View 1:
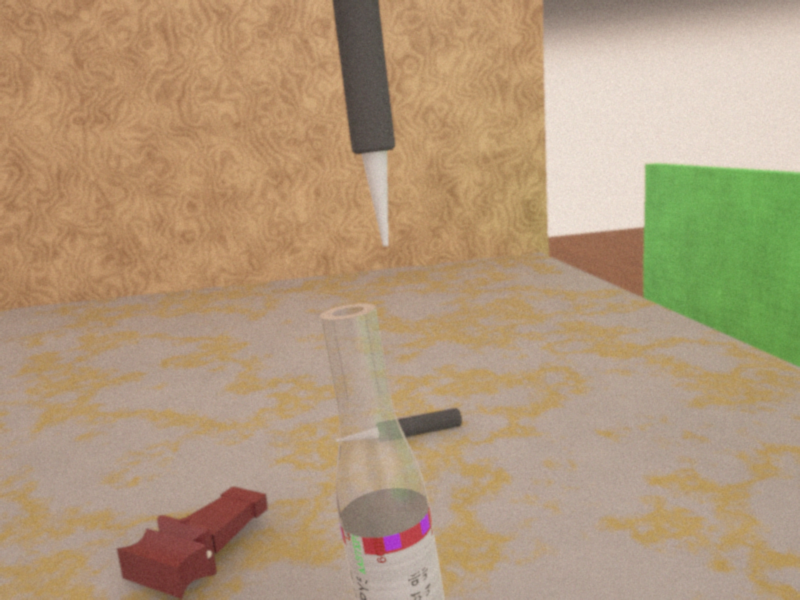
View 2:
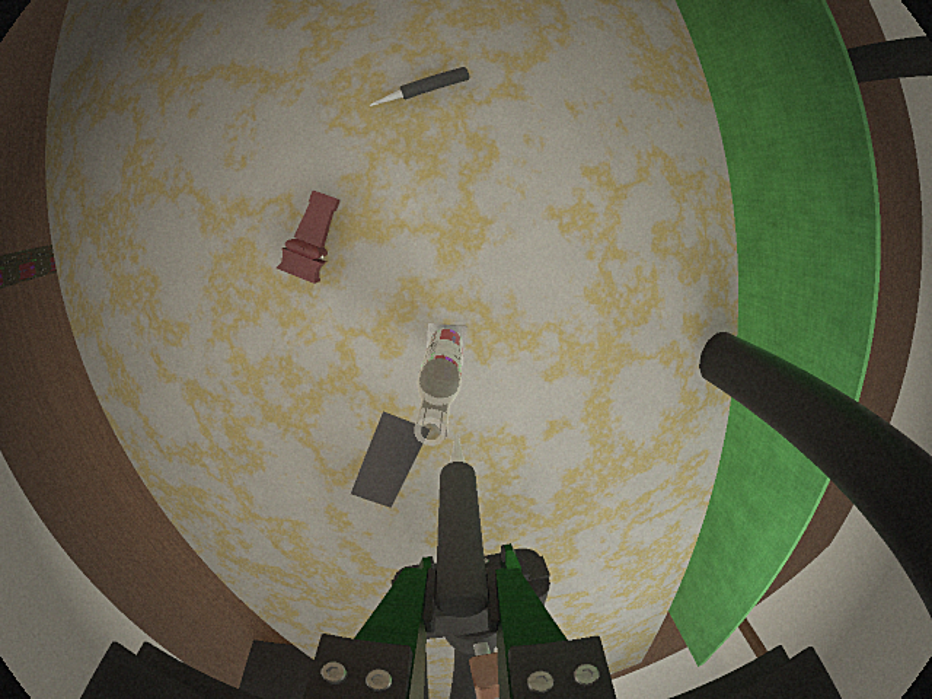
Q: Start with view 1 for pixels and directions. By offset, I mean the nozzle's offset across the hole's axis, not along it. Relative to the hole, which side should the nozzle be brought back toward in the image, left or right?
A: Left
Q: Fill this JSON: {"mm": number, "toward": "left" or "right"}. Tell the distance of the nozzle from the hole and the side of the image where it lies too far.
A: {"mm": 13.9, "toward": "right"}
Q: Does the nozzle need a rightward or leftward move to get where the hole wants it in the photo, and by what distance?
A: Leftward, 13.9 mm
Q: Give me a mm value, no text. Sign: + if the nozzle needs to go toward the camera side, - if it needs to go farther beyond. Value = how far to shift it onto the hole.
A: 6.1
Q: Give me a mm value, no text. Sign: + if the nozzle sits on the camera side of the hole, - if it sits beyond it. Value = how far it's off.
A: -6.1
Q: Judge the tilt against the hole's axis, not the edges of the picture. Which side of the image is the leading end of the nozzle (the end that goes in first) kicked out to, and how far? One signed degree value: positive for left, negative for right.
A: 2°
